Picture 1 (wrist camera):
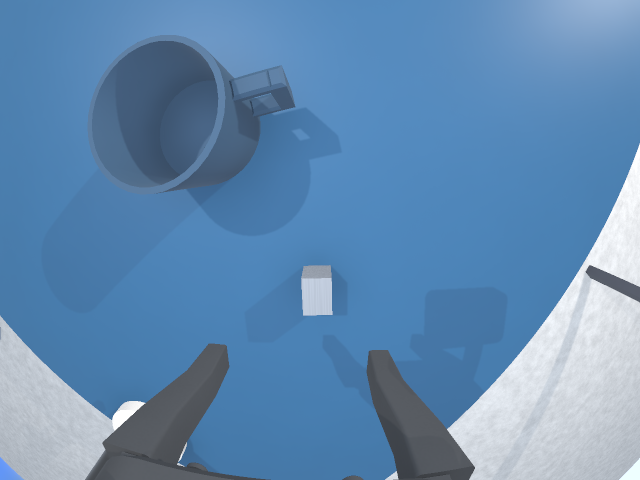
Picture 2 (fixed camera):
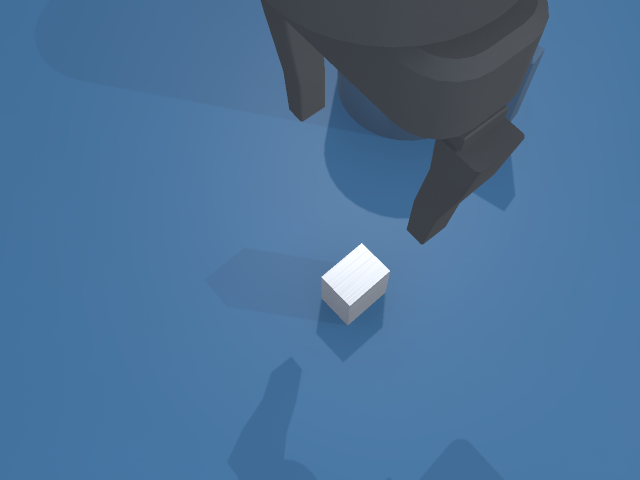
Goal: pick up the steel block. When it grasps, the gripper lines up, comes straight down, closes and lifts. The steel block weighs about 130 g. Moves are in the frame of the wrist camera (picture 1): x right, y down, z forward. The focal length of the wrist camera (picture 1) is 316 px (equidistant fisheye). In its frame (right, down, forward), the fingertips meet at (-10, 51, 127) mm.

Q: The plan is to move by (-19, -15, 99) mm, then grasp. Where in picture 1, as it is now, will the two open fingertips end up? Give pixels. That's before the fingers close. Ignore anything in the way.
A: (240, 288) and (321, 291)

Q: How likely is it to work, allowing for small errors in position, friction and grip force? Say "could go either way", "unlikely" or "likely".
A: unlikely

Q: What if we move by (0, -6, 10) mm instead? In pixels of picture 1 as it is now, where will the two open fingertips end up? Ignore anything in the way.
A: (233, 337) and (364, 342)

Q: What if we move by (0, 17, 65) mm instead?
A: (257, 346) and (351, 349)
